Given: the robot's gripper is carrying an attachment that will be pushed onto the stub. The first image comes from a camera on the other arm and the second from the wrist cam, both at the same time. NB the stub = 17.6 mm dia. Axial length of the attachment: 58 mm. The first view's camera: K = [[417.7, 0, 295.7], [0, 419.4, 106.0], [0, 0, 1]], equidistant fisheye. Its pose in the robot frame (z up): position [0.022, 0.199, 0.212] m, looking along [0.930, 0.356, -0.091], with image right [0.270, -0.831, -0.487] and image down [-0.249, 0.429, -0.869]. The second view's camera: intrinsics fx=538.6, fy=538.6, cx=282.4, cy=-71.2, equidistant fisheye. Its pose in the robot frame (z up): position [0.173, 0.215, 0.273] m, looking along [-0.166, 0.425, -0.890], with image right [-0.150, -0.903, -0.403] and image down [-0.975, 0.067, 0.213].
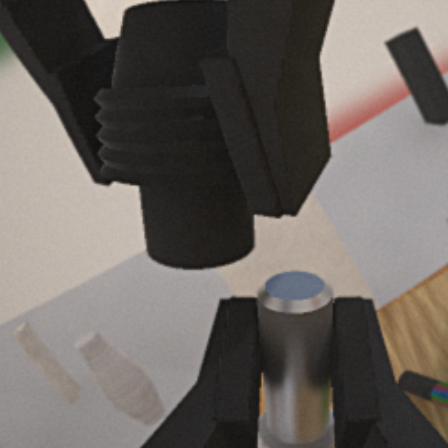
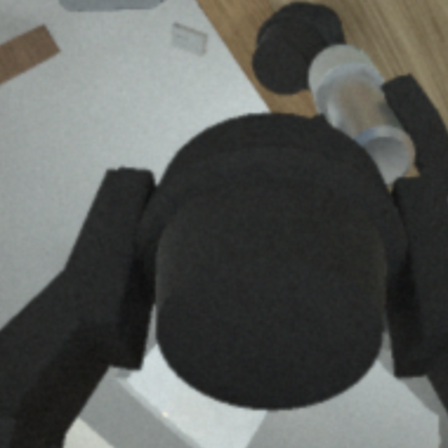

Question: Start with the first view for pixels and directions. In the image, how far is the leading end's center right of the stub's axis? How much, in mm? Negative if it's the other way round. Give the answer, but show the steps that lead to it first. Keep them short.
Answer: Leading end at (200, 246), stub at (294, 284)
Gap along the axis ≈ 4.5 mm
Pushed straight on, it lands at (202, 262)
Its miss has a component of 90.2 px left
Scale that way ≈ 4.15 px/mm
Offset = 90.2 / 4.15 = 21.7 mm
Final answer: -21.7

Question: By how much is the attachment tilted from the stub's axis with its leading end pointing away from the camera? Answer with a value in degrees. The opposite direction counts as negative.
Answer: -2

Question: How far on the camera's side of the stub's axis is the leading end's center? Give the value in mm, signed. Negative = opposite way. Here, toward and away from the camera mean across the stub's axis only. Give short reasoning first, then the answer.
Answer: The first view: leading end at (200, 246), stub at (294, 284)
The second view: leading end at (274, 173), stub at (381, 161)
Let g be the gap along the axis, d the offset away from the first view's camera, and s the offset to the right in the first view
s ≈ -21.8 mm
In the first view it looks 9.6 mm out along the axis: 0.86 g + 0.5 d + 0.07 s = 9.6
In the second view it looks -7.4 mm out along the axis: 0.47 g - 0.87 d - 0.13 s = -7.4
Solving: g = 4.6 mm, d = 14.3 mm
Final answer: -14.3
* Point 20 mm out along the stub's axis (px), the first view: (292, 203)
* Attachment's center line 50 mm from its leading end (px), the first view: (188, 44)
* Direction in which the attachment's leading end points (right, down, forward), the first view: [0.03, 1.00, 0.07]
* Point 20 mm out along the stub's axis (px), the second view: (400, 200)
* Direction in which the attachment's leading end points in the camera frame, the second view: [0.00, 0.01, 1.00]
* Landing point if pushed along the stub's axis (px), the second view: (273, 165)

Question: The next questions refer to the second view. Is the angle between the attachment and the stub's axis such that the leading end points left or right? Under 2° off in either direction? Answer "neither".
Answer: neither

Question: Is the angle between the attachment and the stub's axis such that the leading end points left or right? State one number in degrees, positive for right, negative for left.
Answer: +1
